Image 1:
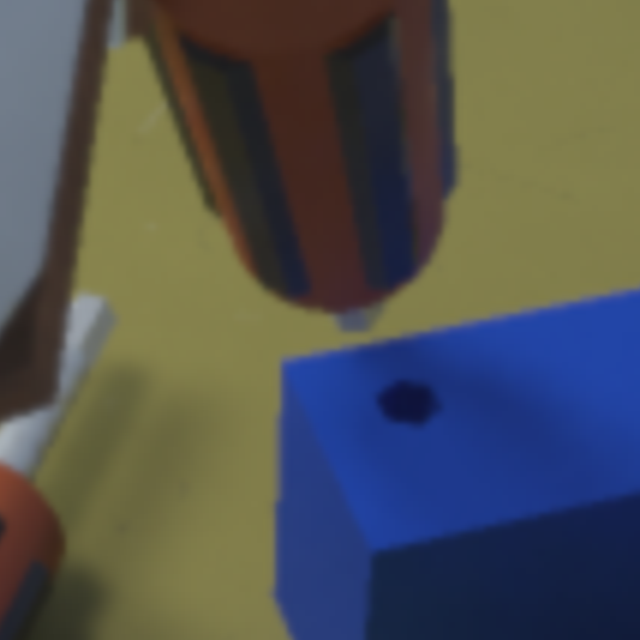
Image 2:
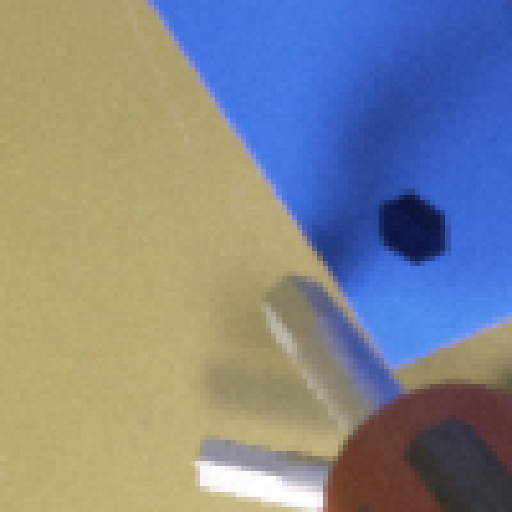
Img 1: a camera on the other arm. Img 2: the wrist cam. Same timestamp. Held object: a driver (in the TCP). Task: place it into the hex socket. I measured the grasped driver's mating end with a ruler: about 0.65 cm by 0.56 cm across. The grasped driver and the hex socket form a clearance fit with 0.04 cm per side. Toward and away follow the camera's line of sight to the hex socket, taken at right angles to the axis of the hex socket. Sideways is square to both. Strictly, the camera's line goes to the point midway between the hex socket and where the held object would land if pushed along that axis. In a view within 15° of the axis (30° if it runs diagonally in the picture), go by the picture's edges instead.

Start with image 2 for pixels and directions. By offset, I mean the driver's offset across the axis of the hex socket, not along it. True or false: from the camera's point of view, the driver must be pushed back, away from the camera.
False
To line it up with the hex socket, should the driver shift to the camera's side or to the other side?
the camera's side
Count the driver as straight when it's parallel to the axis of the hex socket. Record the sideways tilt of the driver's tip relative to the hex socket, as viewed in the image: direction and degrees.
Left, 28°
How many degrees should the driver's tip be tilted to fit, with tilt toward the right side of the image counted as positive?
28°
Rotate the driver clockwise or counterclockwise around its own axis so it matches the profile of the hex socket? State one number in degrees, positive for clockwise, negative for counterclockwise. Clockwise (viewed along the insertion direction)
+8
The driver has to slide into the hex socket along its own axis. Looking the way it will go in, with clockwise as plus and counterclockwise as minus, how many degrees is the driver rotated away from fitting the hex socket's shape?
-8°
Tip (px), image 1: x=356, y=307
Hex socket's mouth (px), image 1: x=408, y=402
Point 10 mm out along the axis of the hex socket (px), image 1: x=414, y=331
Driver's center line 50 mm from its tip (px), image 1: x=327, y=163
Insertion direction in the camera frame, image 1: [-0.05, 0.69, 0.72]
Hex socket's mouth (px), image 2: x=413, y=229
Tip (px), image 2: x=293, y=303
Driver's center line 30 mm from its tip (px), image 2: x=408, y=455
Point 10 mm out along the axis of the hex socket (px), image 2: x=387, y=278
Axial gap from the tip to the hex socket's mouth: 2 mm
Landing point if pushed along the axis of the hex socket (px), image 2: x=297, y=296
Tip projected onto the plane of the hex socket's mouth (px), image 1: x=355, y=318
